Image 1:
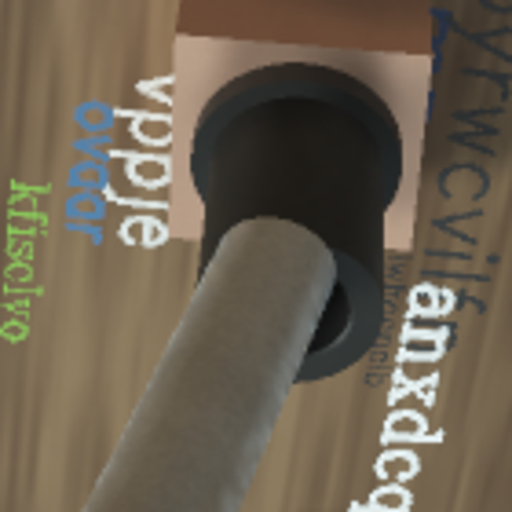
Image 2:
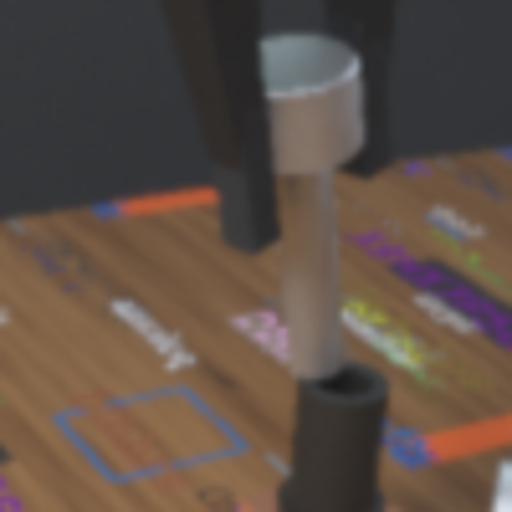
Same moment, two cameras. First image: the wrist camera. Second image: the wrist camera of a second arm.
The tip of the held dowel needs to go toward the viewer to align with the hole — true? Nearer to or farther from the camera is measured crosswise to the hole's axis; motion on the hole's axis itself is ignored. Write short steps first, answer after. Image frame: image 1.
Image 1: tip at (277, 264), hole at (290, 313)
Image 2: tip at (317, 361), hole at (344, 381)
Let g be the gap along the axis, d the offset away from image 1's camera, and s the offset to the right in image 1
s ≈ -1.4 mm
In image 1 it looks -4.5 mm out along the axis: 0.61 g + 0.79 d = -4.5
In image 2 it looks 3.1 mm out along the axis: 0.89 g - 0.35 d + 0.3 s = 3.1
Solving: g = 1.3 mm, d = -6.7 mm
Answer: No

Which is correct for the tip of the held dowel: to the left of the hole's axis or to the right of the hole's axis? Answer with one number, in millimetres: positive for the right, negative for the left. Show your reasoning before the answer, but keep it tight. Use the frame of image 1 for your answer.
Tip at (277, 264), hole at (290, 313)
Gap along the axis ≈ 1.4 mm
Pushed straight in, it lands at (277, 256)
Its miss has a component of 15.8 px to the left
Scale that way ≈ 11.2 px/mm
Offset = 15.8 / 11.2 = 1.4 mm
Answer: -1.4

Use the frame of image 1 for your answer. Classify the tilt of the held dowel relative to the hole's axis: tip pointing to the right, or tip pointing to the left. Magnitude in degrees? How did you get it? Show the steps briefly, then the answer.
Tip at (277, 264)
30 mm back along its center line: (174, 487)
If it were straight, that would be at (263, 483)
The difference has a component of 89.8 px to the left
At about 13.29 px/mm, that's 89.8 / 13.29 = 6.8 mm
Its tail end leans asin(6.8 / 30) = 13° that way, so its tip points to the right
Answer: Right, 13°

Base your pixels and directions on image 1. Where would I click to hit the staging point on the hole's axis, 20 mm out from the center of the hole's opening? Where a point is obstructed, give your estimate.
(283, 452)

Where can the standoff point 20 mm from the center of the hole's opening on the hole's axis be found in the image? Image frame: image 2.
(355, 283)

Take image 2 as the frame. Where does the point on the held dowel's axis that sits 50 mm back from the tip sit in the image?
(296, 126)

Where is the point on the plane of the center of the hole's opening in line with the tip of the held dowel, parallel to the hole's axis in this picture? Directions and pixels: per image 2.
(316, 367)

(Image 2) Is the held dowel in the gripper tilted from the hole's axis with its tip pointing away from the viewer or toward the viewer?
Away
